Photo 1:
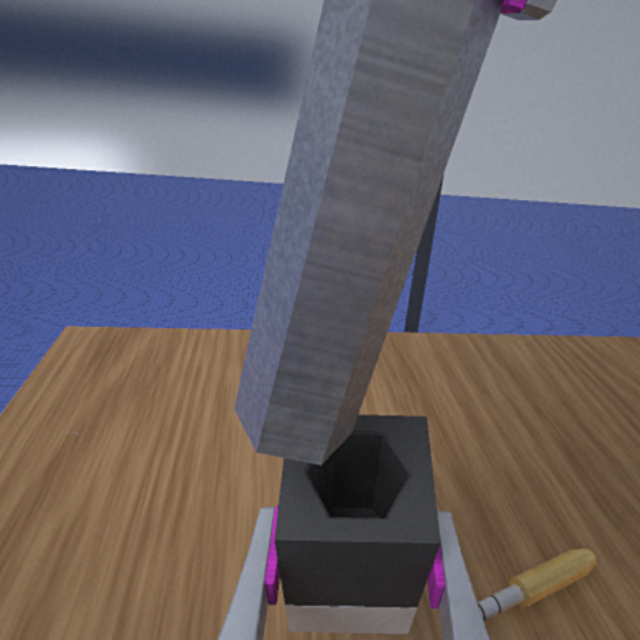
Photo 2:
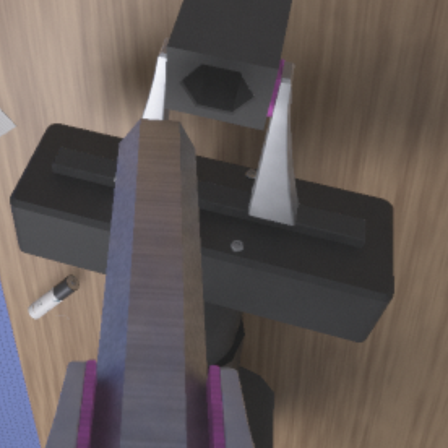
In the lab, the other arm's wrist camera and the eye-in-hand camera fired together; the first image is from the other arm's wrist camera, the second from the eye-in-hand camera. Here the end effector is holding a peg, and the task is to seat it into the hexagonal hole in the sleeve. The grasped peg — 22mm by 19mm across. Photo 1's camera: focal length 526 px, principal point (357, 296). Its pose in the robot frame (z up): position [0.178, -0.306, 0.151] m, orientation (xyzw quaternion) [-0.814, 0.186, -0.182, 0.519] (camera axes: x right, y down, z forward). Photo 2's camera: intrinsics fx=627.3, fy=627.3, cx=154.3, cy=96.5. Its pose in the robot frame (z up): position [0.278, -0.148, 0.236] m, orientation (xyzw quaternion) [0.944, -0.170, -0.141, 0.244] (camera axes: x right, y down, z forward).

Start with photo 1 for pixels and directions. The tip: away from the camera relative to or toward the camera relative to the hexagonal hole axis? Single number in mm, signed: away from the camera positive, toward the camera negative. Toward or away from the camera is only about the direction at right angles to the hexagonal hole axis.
-2
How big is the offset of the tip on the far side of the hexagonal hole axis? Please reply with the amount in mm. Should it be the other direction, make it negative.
-2
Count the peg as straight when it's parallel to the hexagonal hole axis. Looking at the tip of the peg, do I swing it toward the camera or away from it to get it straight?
Away
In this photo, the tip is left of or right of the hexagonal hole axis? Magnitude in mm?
13 mm left
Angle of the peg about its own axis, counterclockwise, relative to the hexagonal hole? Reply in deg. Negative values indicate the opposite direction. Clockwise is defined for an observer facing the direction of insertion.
-1
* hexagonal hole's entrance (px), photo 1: (358, 472)
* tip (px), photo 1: (292, 424)
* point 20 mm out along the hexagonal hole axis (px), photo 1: (362, 419)
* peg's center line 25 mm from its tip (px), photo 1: (326, 308)
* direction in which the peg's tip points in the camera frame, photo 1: [-0.27, 0.86, 0.43]
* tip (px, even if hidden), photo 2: (157, 143)
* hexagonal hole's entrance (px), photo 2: (217, 90)
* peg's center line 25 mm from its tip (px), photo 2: (155, 205)
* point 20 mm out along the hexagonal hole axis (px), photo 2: (202, 142)
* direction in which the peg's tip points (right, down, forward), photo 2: [0.02, -0.58, 0.82]
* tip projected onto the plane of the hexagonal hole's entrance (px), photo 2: (175, 87)
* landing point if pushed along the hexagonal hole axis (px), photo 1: (297, 483)
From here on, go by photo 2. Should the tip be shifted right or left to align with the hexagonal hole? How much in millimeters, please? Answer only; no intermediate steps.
12 mm right
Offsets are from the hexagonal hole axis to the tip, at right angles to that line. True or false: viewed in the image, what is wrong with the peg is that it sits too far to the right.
False
